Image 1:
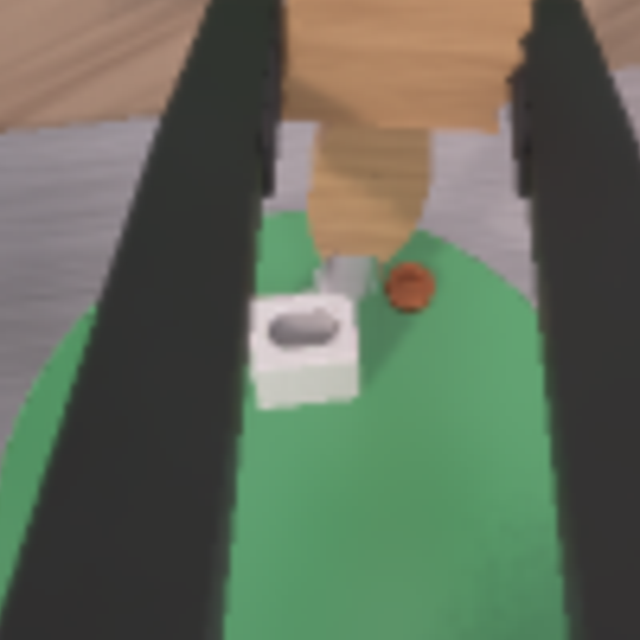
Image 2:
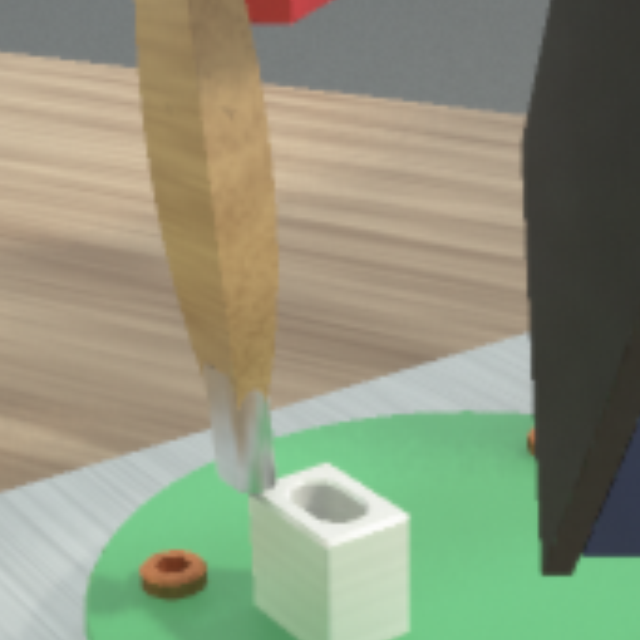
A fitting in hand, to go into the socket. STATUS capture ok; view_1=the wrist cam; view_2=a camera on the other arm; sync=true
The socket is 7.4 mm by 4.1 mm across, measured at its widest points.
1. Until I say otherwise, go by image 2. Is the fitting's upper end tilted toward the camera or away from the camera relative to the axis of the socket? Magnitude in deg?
6 degrees away
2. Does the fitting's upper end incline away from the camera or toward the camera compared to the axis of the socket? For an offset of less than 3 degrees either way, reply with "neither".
Away
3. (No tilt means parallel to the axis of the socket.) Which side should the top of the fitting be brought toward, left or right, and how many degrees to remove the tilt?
Right, 4°
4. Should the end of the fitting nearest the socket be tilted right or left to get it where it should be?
left
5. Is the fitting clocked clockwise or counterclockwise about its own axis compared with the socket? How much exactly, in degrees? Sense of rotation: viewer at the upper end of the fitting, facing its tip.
7 degrees clockwise
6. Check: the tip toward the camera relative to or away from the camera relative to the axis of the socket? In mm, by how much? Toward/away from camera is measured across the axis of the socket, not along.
2 mm away
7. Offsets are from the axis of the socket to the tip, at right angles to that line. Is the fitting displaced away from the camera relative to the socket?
Yes
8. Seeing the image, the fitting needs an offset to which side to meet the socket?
The right
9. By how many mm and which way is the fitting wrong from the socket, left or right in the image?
6 mm left
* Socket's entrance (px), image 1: (303, 327)
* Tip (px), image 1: (347, 282)
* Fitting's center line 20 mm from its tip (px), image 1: (365, 189)
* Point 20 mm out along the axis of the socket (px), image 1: (294, 239)
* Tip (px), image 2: (247, 479)
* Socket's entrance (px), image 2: (327, 499)
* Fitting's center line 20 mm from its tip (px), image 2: (214, 212)
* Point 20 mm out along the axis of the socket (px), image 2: (320, 237)
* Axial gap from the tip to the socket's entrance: 1 mm
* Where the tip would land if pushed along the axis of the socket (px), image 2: (248, 490)
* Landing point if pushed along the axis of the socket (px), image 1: (347, 285)
